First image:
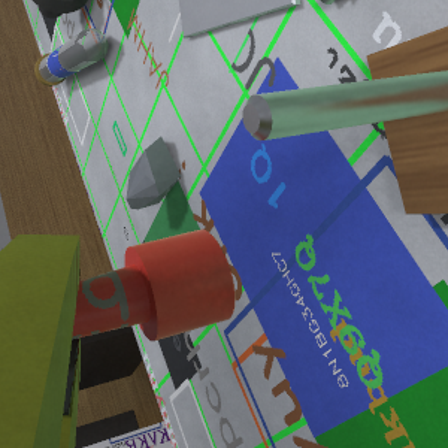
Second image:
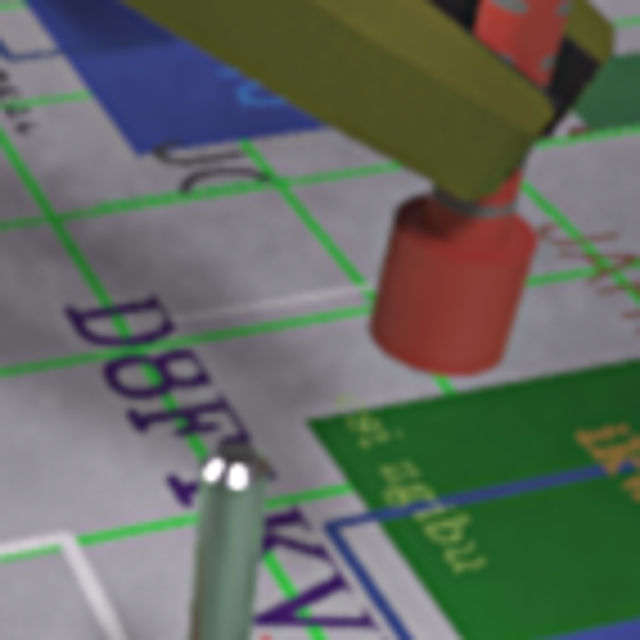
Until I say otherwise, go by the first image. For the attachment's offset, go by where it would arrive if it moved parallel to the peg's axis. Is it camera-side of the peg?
No.
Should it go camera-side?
Yes.
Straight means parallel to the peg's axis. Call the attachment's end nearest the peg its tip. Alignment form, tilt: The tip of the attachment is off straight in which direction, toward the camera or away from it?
The tip is off straight by 5° toward the camera.
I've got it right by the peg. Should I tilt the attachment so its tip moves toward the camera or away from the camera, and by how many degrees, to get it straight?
Tip away from the camera, 5°
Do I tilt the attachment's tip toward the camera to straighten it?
No.
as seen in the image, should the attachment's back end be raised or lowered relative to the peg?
it should be raised.
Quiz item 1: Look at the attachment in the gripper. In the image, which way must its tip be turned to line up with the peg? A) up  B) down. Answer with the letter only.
B
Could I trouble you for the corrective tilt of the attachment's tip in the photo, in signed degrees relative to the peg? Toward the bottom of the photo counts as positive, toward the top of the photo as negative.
+2°
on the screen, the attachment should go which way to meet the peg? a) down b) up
b
